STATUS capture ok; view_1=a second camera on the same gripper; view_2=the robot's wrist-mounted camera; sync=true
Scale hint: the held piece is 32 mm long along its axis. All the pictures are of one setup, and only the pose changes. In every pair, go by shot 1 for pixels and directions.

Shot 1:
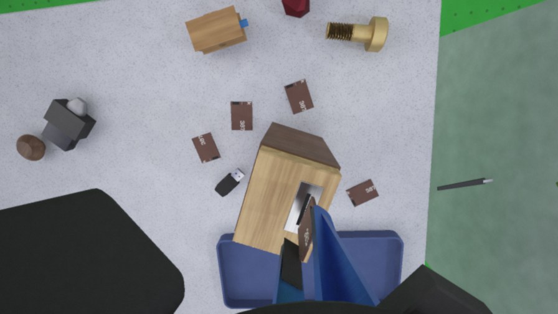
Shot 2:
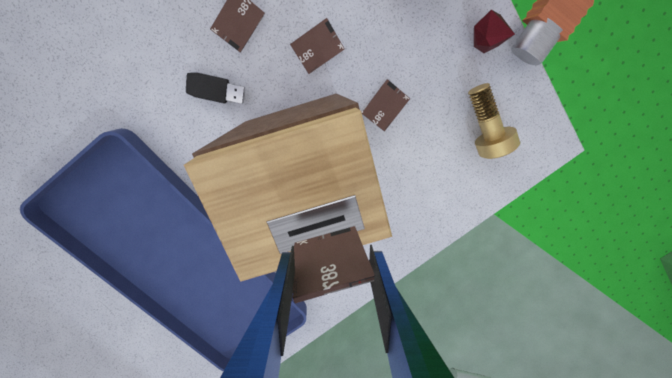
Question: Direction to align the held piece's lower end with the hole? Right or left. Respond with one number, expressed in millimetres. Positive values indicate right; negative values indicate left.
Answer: -1.4

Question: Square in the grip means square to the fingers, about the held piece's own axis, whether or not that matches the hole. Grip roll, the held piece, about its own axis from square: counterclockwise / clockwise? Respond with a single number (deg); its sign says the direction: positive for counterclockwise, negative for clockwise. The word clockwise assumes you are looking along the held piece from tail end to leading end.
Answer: 14

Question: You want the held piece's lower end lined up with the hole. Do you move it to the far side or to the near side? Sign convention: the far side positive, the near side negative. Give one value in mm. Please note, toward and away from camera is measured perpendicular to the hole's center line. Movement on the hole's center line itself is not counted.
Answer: 2.9

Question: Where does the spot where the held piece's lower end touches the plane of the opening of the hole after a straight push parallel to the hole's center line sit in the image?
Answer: (305, 205)

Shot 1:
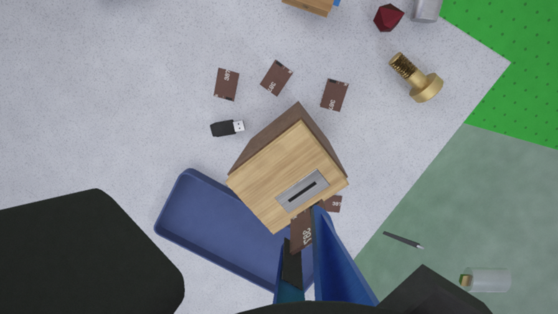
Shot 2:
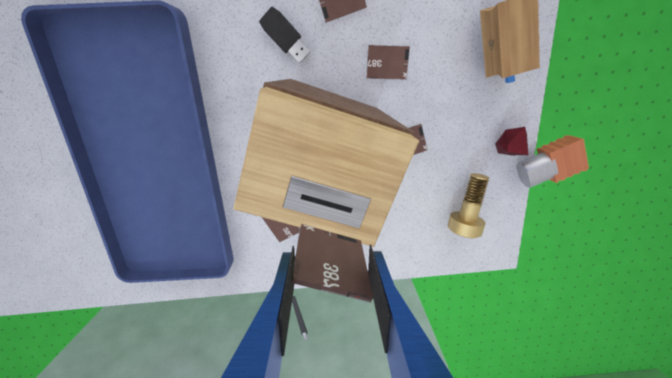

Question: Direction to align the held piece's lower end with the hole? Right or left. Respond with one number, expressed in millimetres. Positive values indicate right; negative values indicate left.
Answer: -2.1

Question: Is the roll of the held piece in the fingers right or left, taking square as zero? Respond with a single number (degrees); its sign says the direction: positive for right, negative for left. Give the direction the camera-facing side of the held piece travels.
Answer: 18

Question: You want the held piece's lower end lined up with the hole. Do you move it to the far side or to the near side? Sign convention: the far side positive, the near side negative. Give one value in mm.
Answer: 0.0

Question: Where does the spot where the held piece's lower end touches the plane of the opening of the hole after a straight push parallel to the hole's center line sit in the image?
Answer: (305, 191)

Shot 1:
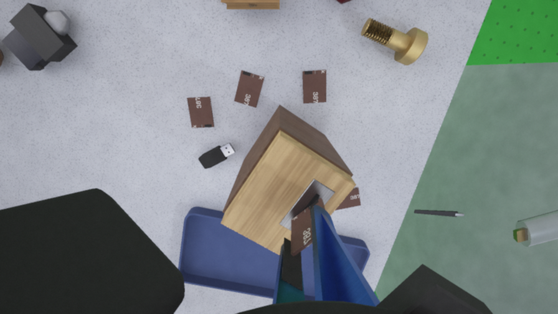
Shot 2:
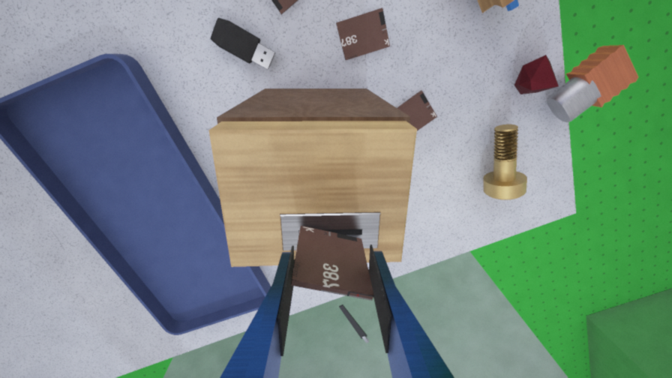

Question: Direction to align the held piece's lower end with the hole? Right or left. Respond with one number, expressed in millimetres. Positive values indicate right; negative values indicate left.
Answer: 0.0

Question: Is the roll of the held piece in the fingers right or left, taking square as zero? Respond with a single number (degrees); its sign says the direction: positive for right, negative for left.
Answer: 14

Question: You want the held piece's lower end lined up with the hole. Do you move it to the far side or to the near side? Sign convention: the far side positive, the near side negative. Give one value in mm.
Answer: 0.0

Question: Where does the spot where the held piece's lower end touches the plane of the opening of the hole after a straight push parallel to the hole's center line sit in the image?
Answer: (306, 208)

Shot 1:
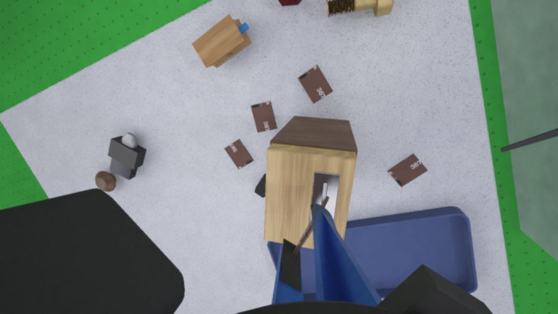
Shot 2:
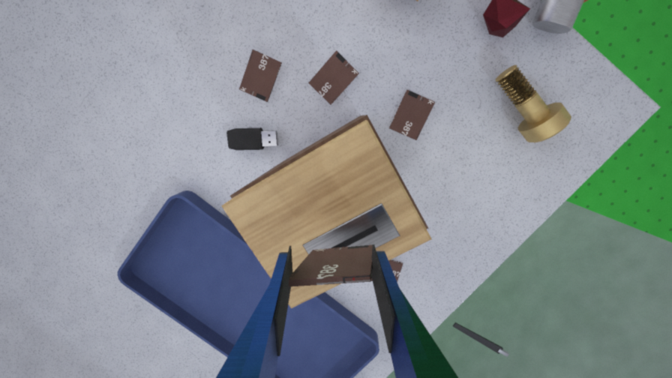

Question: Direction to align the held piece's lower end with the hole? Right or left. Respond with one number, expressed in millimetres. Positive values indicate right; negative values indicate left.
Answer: 2.2

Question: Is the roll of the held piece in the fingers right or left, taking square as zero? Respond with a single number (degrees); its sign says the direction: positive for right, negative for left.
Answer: -7

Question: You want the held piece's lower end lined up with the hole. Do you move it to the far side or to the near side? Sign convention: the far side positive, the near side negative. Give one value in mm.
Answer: -1.9

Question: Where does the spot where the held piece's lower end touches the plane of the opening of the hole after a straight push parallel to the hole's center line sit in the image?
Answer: (320, 202)

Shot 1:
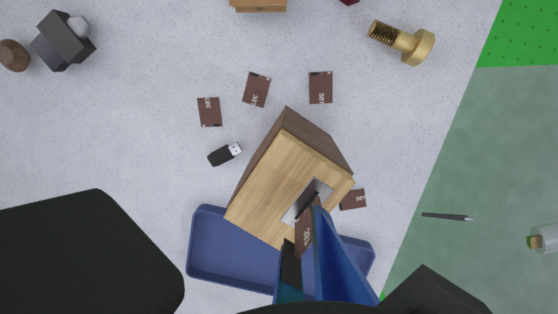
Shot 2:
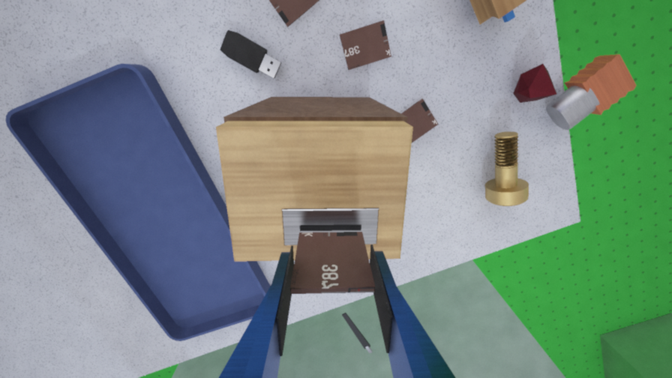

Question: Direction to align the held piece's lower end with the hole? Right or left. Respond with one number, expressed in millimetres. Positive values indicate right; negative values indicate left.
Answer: 0.0

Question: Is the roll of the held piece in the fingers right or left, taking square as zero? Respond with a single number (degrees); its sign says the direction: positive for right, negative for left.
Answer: 0

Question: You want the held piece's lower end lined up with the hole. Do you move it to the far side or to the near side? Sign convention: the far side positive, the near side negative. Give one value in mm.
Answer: 0.0

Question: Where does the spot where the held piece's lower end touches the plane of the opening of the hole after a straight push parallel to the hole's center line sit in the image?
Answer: (306, 205)
